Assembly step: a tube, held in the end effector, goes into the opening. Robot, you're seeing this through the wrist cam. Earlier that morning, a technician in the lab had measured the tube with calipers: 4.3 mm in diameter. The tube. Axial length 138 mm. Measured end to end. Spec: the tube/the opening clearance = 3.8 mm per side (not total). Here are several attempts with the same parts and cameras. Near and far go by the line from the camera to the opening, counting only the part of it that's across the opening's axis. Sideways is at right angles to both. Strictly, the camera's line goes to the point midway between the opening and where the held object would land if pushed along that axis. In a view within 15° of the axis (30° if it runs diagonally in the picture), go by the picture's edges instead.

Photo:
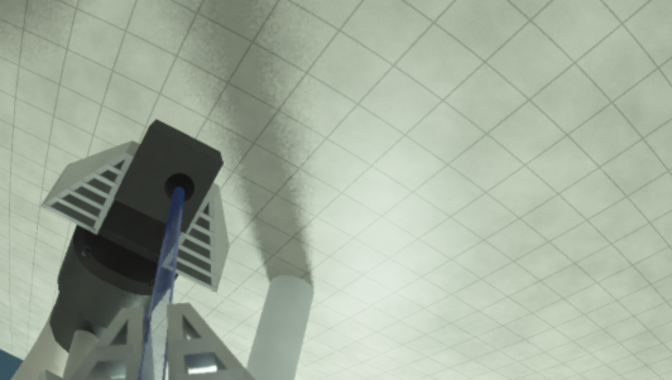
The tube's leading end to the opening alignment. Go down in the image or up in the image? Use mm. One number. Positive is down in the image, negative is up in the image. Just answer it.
0.0
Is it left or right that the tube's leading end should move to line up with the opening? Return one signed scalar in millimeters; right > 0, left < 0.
0.0
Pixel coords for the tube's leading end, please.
(178, 192)
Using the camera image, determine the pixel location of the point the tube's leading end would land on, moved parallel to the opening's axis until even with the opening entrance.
(179, 187)

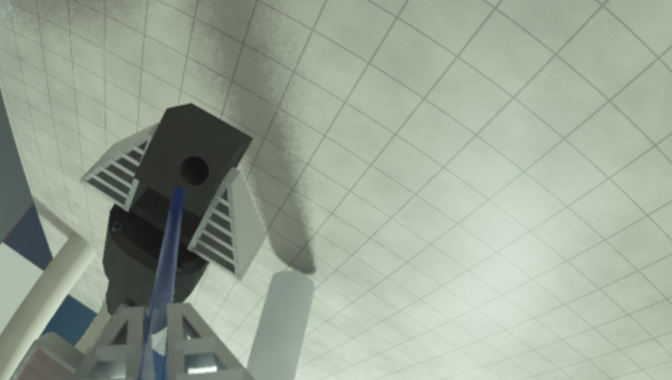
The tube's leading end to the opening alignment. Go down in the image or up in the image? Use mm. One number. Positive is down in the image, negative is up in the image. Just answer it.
-6.1
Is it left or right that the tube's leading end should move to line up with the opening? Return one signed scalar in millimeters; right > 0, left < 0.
2.8
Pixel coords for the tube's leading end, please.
(178, 192)
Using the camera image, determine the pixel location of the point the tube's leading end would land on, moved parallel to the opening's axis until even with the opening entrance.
(187, 185)

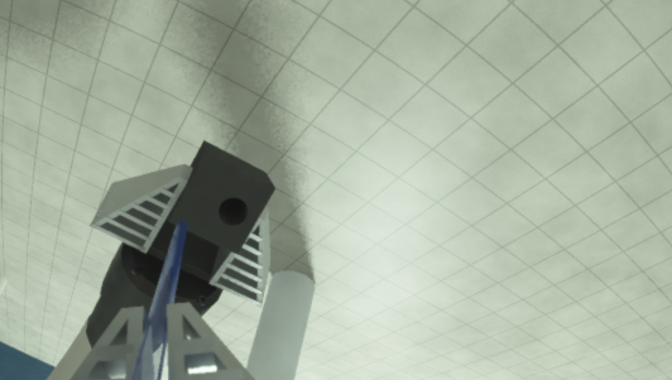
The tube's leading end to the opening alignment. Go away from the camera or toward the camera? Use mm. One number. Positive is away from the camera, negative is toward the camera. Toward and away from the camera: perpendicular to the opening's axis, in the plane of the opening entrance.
-0.8
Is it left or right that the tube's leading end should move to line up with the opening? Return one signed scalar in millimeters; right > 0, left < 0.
20.6
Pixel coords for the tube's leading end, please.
(181, 226)
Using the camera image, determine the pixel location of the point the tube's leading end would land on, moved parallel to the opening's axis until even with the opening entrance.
(182, 217)

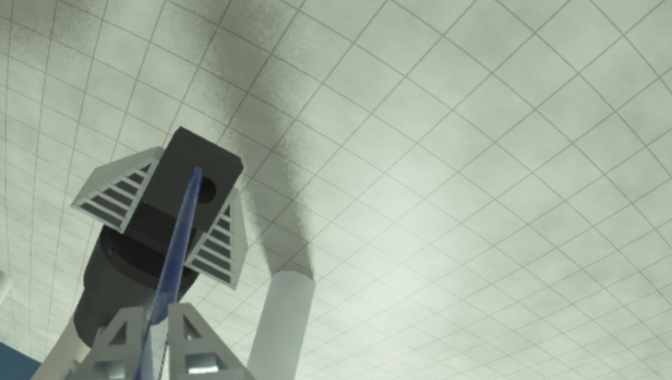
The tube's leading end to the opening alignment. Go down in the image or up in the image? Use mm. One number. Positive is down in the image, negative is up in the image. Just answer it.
11.5
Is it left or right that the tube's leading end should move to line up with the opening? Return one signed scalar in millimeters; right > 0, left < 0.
0.9
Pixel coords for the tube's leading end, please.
(197, 172)
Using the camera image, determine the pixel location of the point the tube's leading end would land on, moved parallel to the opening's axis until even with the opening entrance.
(199, 163)

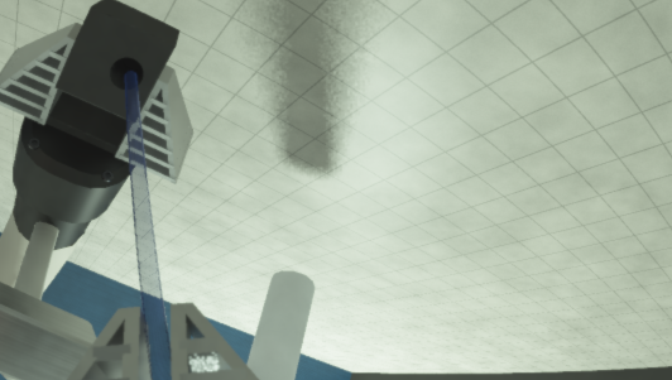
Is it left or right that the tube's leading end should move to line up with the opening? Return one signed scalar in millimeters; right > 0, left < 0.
-1.7
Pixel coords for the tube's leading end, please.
(130, 76)
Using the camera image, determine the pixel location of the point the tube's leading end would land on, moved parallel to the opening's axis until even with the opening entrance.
(131, 74)

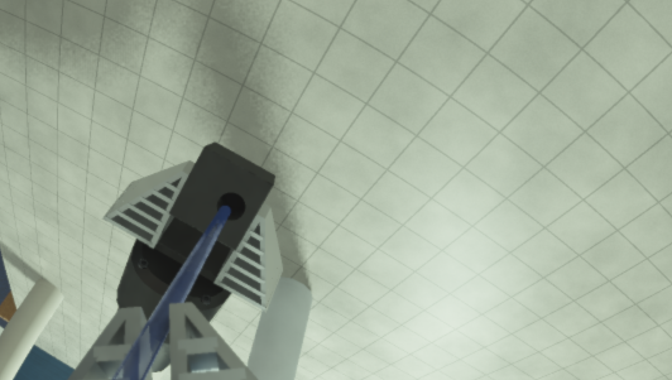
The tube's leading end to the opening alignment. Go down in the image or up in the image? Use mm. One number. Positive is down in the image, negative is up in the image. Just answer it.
1.4
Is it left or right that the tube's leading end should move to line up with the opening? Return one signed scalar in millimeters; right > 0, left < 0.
0.5
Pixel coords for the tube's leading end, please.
(225, 210)
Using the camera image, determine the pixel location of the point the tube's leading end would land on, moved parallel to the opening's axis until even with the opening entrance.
(229, 203)

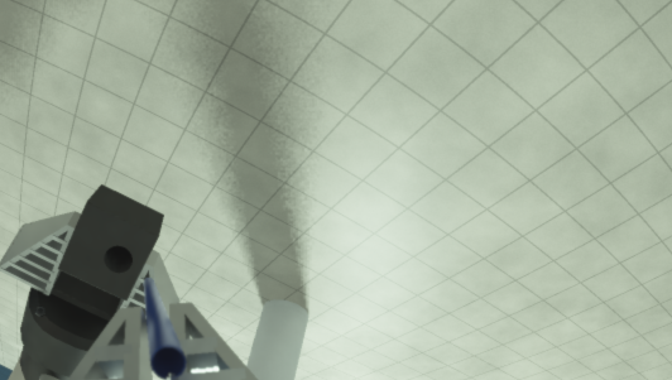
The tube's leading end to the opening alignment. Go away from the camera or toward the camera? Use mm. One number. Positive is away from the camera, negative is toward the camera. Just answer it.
-0.4
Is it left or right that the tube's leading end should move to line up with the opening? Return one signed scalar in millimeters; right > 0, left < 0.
-14.5
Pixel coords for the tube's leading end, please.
(148, 282)
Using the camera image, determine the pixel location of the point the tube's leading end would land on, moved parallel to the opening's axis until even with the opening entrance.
(151, 270)

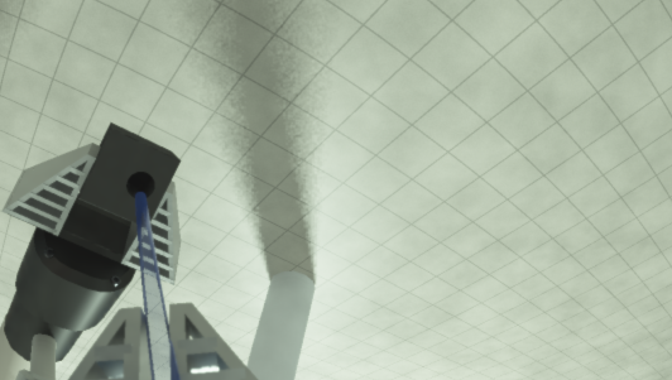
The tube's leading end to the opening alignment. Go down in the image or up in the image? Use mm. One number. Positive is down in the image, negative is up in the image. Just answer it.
-0.4
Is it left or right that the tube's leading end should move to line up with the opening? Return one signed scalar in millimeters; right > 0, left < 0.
1.5
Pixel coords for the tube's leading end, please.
(140, 197)
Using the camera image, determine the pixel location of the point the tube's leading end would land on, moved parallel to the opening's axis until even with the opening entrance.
(137, 186)
